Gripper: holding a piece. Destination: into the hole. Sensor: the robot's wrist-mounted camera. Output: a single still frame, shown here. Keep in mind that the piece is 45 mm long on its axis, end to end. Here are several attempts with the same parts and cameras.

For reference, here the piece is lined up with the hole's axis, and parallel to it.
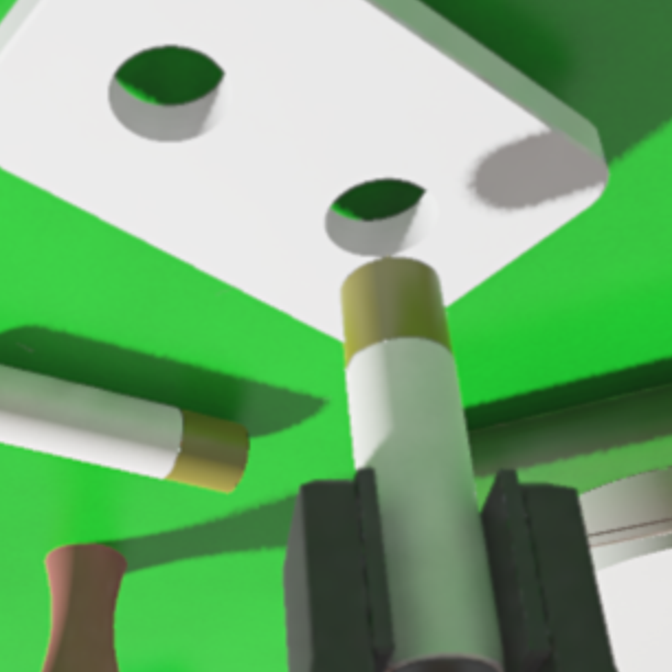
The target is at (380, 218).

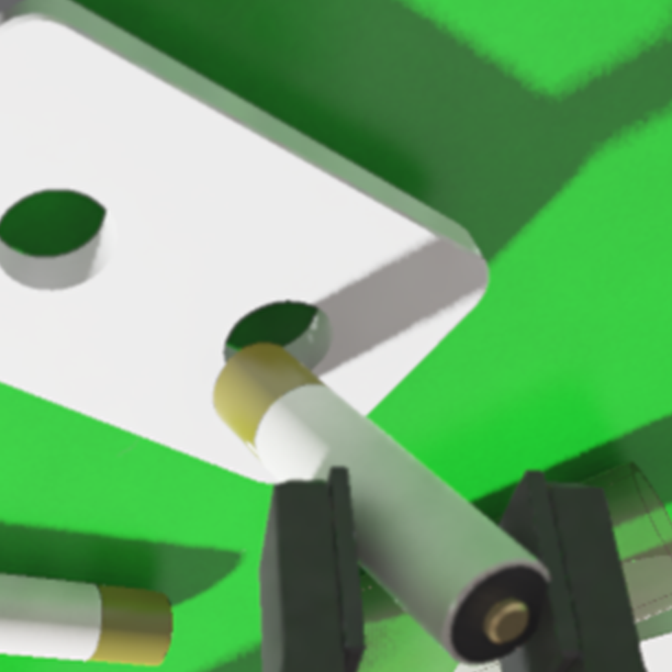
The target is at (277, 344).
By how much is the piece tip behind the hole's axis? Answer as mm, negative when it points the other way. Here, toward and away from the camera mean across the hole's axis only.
3.1
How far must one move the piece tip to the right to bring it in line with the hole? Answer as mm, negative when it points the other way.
3.9
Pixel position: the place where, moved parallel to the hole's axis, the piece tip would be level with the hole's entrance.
(250, 375)
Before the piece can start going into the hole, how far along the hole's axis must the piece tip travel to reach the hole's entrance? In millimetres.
1.7 mm

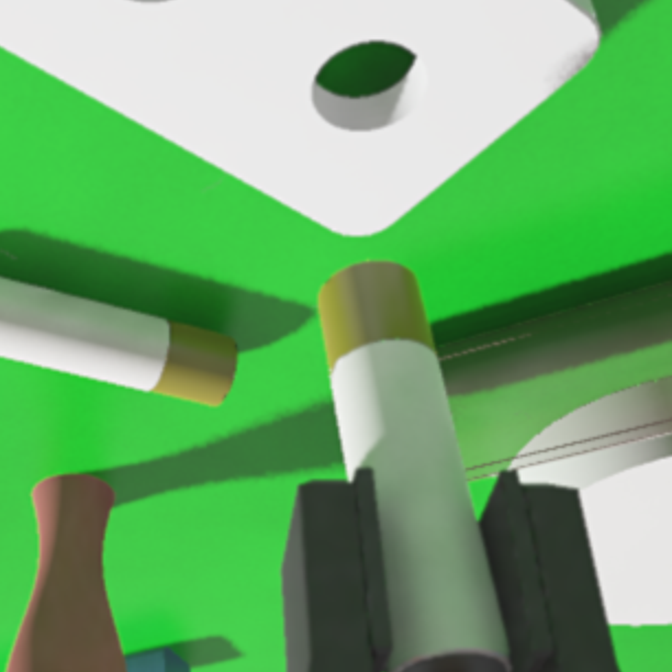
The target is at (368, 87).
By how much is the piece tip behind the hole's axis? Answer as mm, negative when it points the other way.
10.6
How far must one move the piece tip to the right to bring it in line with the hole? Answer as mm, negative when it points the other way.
3.2
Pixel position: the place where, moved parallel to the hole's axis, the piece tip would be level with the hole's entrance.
(349, 165)
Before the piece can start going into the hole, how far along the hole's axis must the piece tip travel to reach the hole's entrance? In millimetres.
19.2 mm

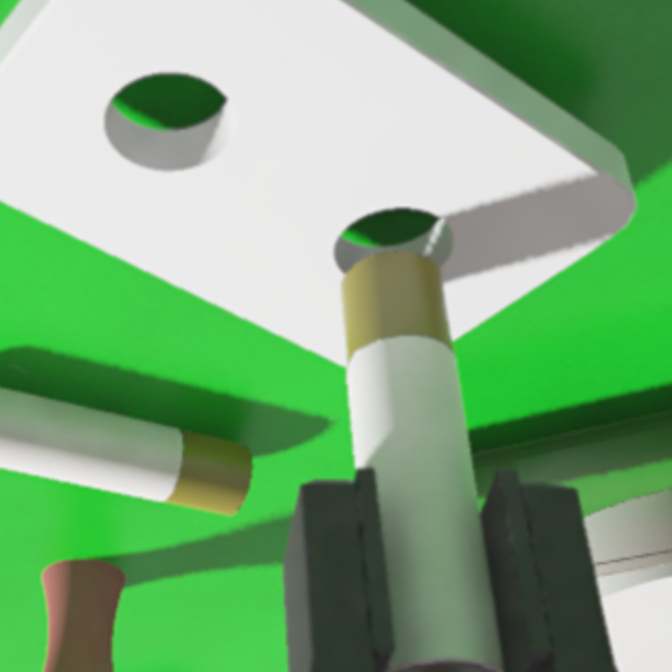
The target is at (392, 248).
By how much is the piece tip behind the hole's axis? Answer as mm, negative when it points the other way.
2.7
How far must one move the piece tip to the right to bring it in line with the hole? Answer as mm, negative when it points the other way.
0.6
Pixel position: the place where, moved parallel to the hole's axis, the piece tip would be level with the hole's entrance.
(388, 266)
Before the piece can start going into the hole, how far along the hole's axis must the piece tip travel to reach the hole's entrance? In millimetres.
2.2 mm

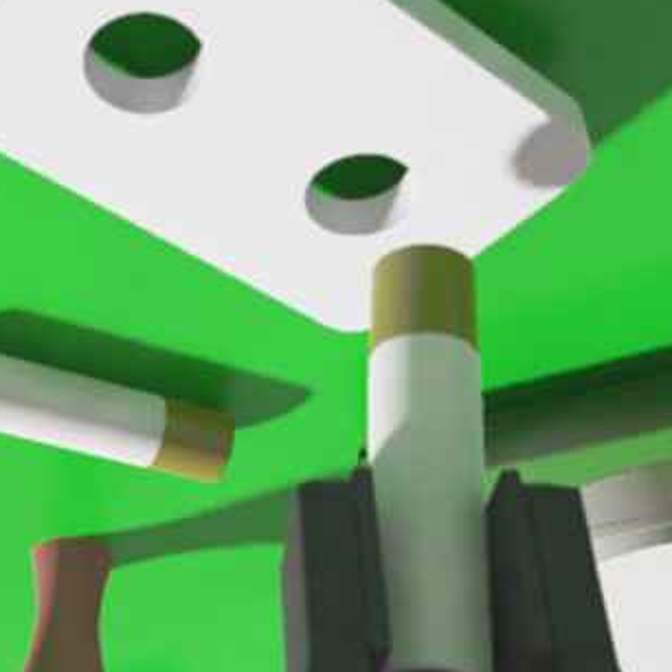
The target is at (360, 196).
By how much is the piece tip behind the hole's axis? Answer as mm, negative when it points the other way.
1.5
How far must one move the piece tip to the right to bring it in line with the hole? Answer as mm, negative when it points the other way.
-5.3
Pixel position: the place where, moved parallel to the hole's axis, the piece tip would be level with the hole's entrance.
(412, 197)
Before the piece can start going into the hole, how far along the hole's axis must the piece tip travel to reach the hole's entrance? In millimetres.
10.9 mm

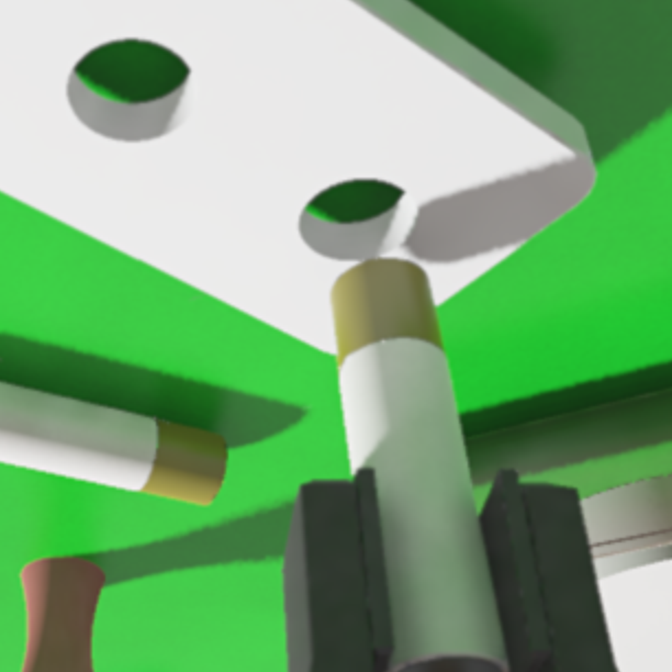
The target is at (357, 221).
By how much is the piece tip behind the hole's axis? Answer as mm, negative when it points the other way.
5.1
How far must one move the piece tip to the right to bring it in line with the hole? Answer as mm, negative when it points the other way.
-1.4
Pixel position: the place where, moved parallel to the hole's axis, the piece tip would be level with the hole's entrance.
(374, 252)
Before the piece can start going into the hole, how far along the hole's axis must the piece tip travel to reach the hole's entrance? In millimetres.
5.1 mm

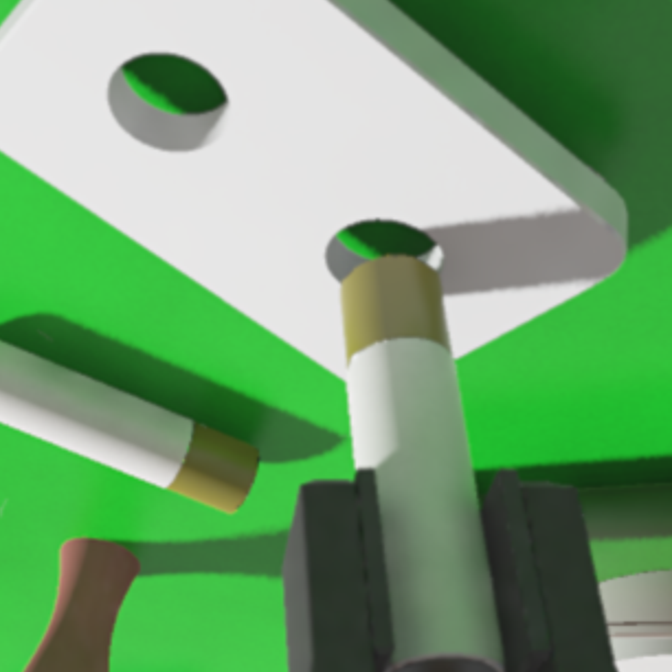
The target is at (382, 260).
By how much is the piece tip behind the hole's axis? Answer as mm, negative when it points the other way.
1.1
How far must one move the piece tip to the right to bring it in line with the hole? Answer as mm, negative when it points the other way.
-1.1
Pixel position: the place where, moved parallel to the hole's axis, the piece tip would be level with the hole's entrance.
(392, 269)
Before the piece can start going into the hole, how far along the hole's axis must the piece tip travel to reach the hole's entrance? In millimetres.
2.6 mm

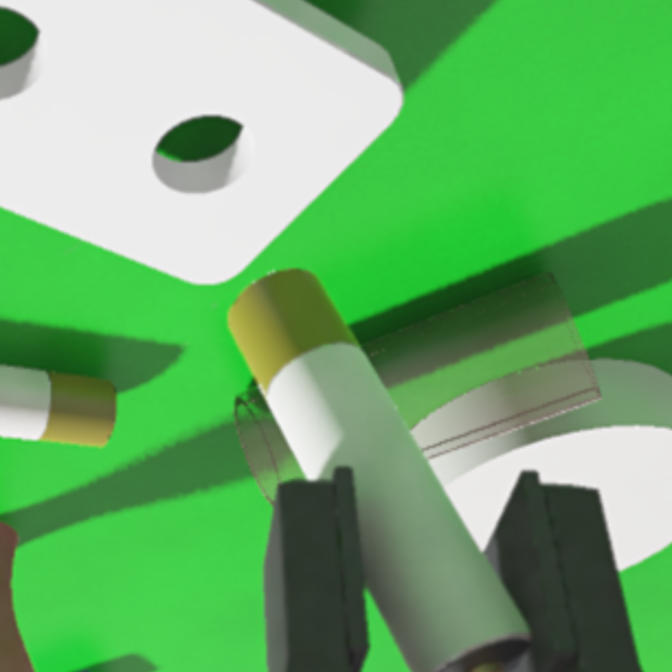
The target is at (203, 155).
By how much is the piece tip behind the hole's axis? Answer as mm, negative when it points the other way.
-0.6
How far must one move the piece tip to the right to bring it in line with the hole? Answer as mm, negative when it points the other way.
-3.6
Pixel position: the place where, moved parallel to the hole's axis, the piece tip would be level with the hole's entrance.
(232, 143)
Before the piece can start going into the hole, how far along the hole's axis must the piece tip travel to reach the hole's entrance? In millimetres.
24.6 mm
